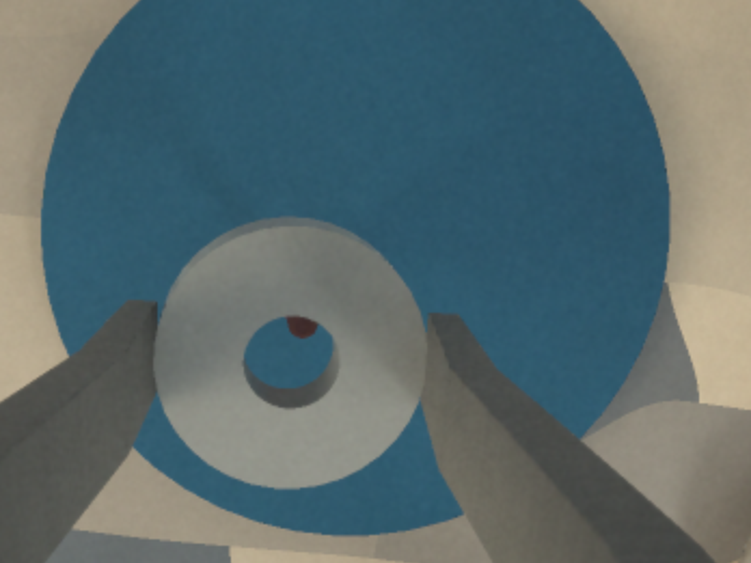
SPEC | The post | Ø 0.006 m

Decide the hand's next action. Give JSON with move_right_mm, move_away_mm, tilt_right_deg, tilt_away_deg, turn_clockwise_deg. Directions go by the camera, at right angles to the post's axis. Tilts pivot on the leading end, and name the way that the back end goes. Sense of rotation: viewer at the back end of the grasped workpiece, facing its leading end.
{"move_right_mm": 3.9, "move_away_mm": -1.2, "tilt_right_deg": 0, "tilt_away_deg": 0, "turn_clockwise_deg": 0}
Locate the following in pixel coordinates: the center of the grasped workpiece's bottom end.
[288, 345]
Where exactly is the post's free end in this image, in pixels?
[303, 325]
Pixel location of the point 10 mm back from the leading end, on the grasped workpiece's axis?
[291, 361]
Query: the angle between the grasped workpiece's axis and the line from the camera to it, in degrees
17 degrees
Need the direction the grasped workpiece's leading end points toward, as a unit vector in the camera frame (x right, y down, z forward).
[-0.05, -0.31, 0.95]
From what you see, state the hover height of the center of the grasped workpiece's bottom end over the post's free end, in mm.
6.7 mm
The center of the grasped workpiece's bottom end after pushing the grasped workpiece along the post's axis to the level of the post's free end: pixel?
[285, 336]
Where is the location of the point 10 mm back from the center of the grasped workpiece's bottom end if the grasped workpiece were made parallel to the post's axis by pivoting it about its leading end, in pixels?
[291, 360]
